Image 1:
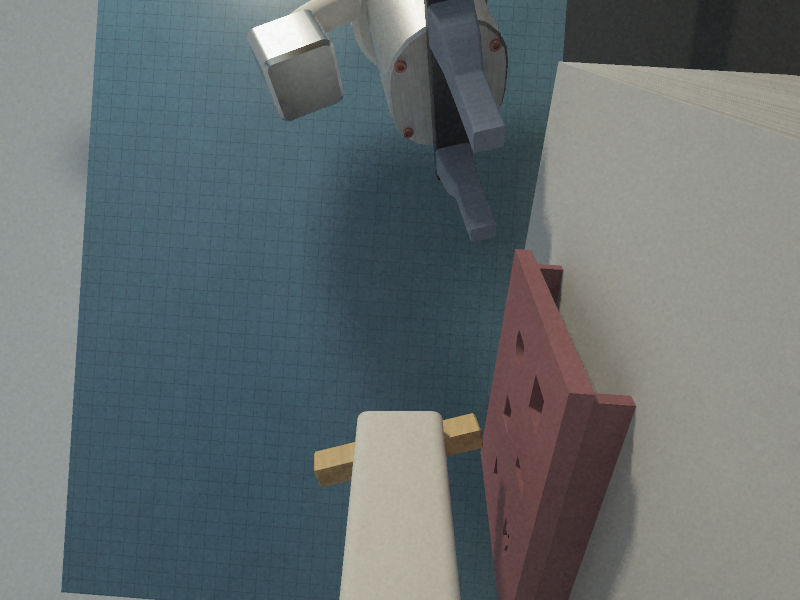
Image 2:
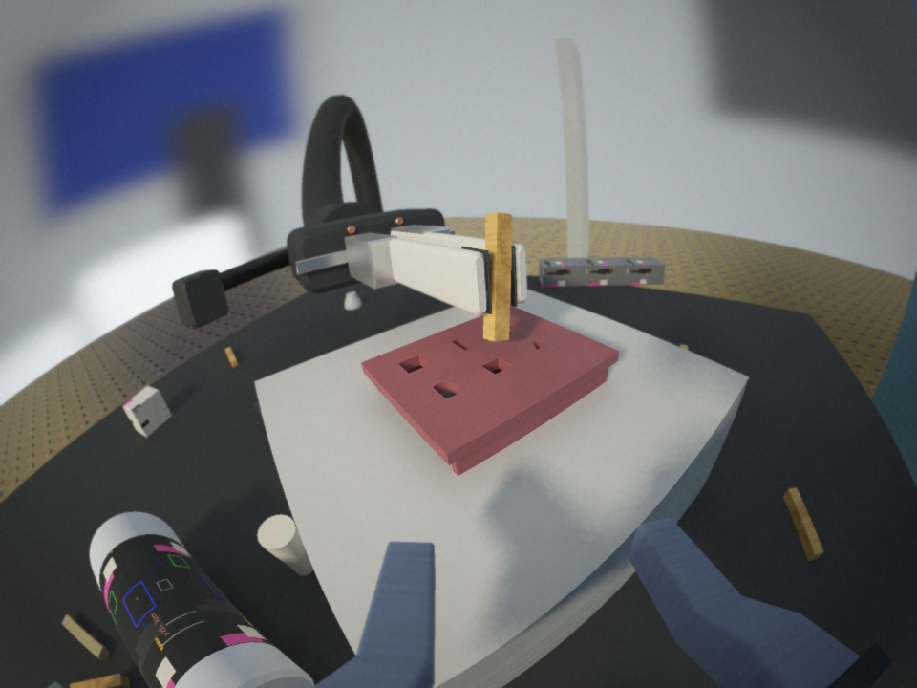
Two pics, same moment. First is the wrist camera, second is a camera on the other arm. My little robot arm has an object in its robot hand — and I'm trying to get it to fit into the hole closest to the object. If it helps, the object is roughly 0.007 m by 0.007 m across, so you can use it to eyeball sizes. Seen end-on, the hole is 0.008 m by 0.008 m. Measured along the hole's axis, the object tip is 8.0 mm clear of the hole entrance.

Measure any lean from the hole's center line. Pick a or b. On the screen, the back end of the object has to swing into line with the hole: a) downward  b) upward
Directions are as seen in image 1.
b
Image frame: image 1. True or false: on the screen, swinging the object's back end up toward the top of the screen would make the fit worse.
False
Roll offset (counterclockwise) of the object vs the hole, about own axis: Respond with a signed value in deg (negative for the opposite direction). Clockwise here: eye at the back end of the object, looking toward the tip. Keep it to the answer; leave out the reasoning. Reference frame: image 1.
-2
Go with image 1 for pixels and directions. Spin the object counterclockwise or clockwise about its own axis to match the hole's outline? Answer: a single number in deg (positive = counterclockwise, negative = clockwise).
+2
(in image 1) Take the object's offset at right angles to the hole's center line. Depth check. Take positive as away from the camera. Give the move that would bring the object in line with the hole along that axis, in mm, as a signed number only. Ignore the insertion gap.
+0.7
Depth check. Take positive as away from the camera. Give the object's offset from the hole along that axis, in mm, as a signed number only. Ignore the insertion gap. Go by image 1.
-0.7
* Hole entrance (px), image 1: (507, 412)
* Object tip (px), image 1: (479, 429)
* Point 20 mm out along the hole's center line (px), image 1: (438, 407)
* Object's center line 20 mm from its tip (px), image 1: (411, 446)
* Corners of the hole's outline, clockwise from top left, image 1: (507, 393), (511, 411), (506, 432), (503, 414)
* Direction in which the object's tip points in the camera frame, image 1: [0.97, -0.24, 0.01]
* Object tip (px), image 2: (496, 340)
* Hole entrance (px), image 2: (496, 365)
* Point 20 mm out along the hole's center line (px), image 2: (494, 317)
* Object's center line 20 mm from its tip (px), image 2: (497, 287)
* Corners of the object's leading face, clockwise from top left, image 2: (484, 339), (497, 338), (507, 340), (494, 342)
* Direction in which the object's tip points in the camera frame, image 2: [-0.01, 0.98, 0.21]
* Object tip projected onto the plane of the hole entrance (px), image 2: (496, 358)
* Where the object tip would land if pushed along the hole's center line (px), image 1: (507, 431)
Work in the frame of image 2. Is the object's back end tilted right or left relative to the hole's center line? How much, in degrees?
5° right
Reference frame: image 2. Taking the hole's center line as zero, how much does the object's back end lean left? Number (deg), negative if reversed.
-5
